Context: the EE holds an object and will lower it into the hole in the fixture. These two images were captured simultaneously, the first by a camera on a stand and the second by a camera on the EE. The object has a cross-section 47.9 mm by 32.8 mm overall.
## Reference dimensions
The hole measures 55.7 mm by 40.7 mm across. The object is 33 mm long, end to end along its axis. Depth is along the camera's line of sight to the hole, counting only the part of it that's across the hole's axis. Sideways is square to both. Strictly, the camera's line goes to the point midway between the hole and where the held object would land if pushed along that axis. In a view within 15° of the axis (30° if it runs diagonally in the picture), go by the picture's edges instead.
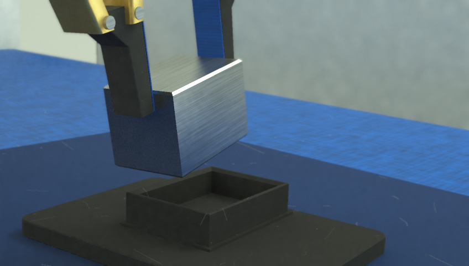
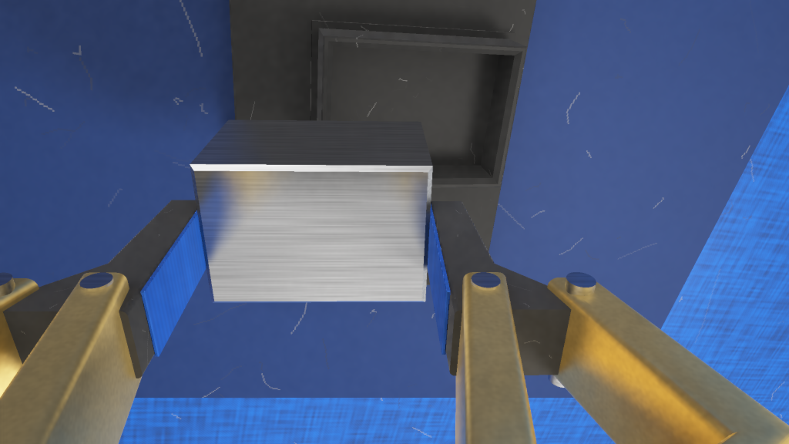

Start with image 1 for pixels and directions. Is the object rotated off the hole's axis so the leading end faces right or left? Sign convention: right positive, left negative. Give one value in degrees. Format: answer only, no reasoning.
7
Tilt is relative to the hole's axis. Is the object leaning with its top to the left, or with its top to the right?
Top to the left
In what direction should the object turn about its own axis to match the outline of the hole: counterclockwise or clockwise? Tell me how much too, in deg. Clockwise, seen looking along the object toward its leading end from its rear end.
Clockwise, 4 deg
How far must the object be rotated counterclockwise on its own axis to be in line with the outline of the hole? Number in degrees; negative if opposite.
-4
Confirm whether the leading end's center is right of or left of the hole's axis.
Left
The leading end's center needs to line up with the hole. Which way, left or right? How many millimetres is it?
Right, 11.7 mm
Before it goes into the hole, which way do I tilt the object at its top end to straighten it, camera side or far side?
Far side
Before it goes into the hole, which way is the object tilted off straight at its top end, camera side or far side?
Camera side
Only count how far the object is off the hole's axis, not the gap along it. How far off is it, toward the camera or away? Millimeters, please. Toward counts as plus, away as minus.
+30.5 mm
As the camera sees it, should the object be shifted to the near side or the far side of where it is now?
the far side
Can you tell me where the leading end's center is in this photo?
(184, 150)
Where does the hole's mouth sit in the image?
(210, 187)
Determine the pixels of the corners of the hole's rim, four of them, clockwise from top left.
(135, 191), (212, 167), (280, 183), (208, 211)
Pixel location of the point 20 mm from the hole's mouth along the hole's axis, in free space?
(211, 144)
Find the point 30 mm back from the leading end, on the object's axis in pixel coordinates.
(176, 80)
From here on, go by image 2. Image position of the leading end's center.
(327, 180)
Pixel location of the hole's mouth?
(421, 119)
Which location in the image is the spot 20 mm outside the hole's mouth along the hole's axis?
(440, 141)
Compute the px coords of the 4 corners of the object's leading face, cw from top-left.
(233, 122), (416, 124), (412, 231), (246, 231)
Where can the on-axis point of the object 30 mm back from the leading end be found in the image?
(317, 232)
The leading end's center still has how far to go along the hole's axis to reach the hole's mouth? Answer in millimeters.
24.3 mm
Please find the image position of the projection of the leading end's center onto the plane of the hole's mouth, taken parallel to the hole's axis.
(319, 148)
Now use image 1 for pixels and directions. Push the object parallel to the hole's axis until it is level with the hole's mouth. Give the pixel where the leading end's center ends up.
(183, 207)
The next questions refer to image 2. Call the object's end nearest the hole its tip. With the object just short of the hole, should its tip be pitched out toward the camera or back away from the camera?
Out toward the camera
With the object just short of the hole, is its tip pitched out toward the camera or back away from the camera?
Back away from the camera
